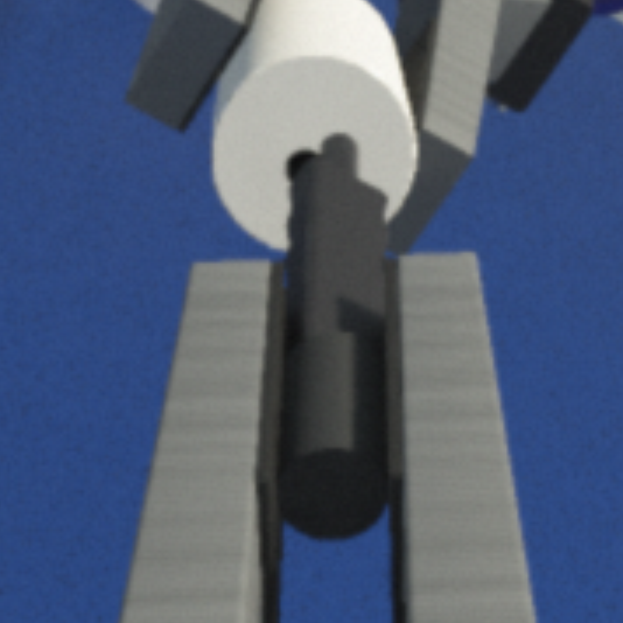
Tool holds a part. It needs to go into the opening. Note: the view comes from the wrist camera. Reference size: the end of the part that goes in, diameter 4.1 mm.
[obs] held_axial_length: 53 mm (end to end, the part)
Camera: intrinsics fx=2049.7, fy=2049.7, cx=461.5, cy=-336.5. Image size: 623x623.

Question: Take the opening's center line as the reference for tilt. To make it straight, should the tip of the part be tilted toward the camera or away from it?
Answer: The tip should be tilted 15° away from the camera.

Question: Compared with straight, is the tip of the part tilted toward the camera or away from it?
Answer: The tip is tilted 15° toward the camera.

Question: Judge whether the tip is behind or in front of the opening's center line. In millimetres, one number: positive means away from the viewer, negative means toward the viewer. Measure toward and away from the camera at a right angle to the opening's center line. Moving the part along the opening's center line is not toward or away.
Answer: -5

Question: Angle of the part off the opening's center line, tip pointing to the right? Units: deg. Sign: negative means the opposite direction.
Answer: 3

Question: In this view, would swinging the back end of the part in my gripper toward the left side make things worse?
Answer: Yes

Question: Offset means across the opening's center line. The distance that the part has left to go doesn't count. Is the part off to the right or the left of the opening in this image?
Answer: The right

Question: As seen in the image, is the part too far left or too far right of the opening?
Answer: Too far right

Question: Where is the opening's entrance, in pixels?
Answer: (305, 168)

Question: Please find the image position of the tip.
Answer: (339, 148)

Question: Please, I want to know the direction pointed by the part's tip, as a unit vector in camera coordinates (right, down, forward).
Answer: [-0.05, -0.31, 0.95]

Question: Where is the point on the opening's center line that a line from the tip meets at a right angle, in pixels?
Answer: (306, 195)

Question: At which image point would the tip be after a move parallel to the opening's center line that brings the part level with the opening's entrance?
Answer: (336, 123)
